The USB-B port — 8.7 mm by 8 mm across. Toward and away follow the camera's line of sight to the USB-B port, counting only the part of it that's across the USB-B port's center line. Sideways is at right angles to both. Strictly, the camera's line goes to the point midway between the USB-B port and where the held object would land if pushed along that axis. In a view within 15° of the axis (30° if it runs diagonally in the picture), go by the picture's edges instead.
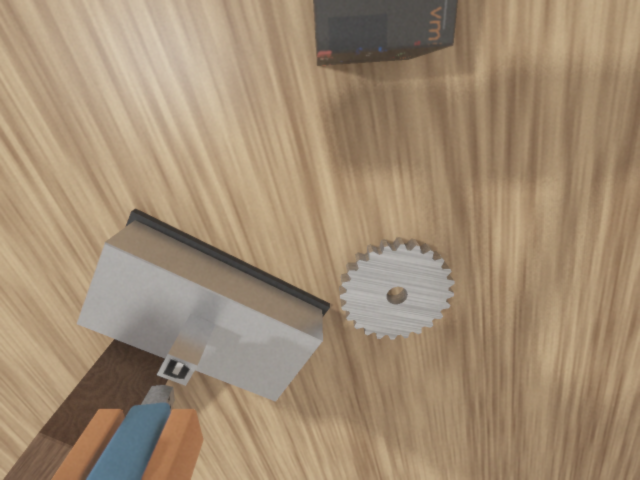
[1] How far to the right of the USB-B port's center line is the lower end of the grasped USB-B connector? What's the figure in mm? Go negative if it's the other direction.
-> -0.4
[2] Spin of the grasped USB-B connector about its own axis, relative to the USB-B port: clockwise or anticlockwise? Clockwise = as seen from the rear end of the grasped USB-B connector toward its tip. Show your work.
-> Across its tip, its midline runs from (153, 395) to (174, 393)
Matched to the USB-B port, that would run from (154, 390) to (173, 398)
So it's rolled about 31° anticlockwise
=> anticlockwise
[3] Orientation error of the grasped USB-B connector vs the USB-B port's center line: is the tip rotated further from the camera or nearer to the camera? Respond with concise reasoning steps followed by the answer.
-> If it were straight, the grasped USB-B connector would be seen about 54° from end-on
It's seen about 37° from end-on
Its rear end leans 54 - 37 = 17° nearer to the camera, so its tip points further from the camera
=> further
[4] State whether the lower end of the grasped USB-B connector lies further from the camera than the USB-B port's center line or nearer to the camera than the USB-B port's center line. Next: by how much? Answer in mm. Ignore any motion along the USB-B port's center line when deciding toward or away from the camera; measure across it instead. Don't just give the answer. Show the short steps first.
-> Tip at (163, 394), USB-B port at (177, 370)
Gap along the axis ≈ 6.4 mm
Pushed straight in, it lands at (171, 380)
Its miss has a component of 11.3 px further from the camera
Scale that way ≈ 1.87 px/mm
Offset = 11.3 / 1.87 = 6.0 mm
=> further, 6.0 mm
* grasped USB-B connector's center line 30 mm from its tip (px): (128, 463)
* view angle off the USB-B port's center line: 51°
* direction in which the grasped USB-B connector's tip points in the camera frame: [-0.15, -0.17, 0.97]
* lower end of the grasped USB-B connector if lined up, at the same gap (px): (170, 384)
